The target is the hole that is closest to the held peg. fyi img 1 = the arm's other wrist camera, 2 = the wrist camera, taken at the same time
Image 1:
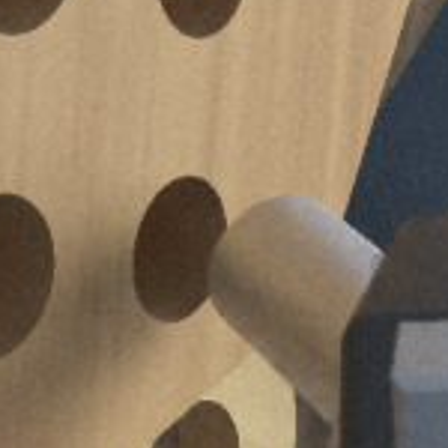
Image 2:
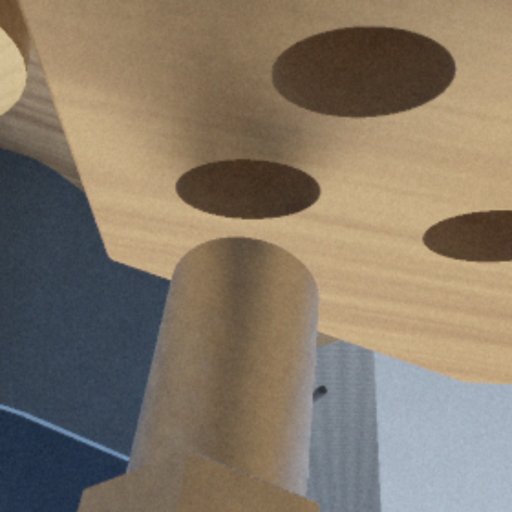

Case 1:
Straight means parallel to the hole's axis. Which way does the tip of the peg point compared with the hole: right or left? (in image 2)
Right
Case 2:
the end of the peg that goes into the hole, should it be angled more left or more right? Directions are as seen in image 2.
left
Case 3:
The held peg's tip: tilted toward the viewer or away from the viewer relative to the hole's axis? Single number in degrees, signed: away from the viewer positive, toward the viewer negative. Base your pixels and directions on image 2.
+27
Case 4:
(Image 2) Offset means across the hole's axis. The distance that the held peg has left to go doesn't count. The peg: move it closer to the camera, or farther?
Closer
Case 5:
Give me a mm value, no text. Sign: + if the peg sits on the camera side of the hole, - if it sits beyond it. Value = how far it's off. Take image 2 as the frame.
-1.2
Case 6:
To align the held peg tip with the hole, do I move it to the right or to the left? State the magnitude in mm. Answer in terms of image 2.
Right, 0.2 mm
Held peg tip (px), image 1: x=275, y=263
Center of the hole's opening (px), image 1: x=181, y=249
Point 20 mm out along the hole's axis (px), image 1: x=326, y=278
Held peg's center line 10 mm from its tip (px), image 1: x=319, y=302
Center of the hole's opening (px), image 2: x=247, y=191
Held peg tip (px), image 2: x=244, y=293
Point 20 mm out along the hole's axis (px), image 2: x=244, y=358
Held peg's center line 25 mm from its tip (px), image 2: x=216, y=477
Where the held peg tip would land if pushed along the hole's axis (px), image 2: x=245, y=195
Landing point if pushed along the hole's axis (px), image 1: x=188, y=246
